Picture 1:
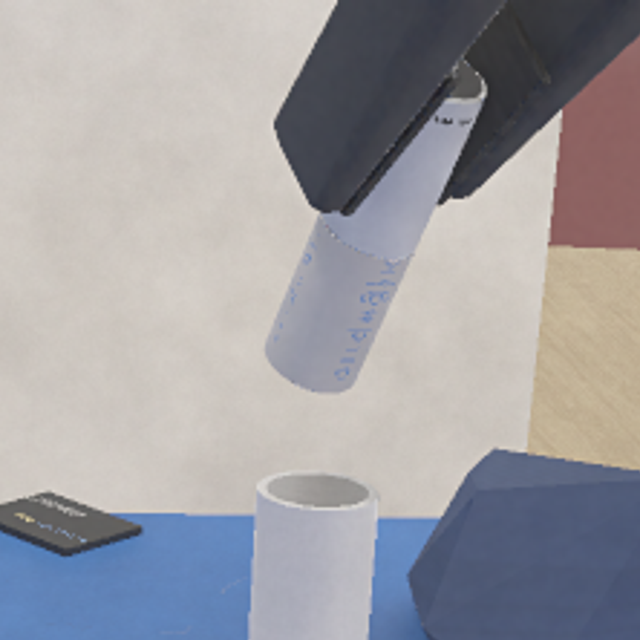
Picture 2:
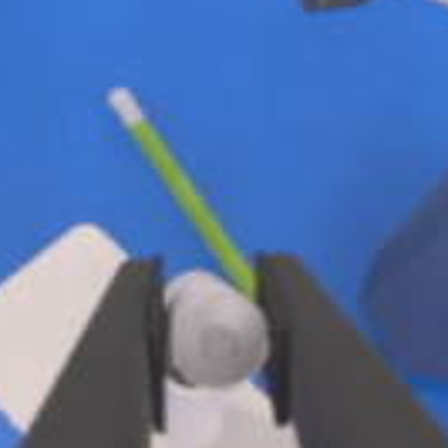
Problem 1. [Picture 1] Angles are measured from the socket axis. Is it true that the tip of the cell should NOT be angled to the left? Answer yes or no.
yes
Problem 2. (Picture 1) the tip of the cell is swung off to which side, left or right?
left
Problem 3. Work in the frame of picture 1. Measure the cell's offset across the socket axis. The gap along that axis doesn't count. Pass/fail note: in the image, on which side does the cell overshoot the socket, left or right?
Left
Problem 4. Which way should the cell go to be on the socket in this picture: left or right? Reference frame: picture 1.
right
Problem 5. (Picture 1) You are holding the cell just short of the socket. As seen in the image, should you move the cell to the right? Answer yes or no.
Yes
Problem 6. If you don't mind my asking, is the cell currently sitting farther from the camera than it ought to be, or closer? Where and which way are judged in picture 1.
farther
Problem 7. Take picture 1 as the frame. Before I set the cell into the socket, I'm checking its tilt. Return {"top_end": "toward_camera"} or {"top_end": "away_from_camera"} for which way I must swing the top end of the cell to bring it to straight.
{"top_end": "away_from_camera"}
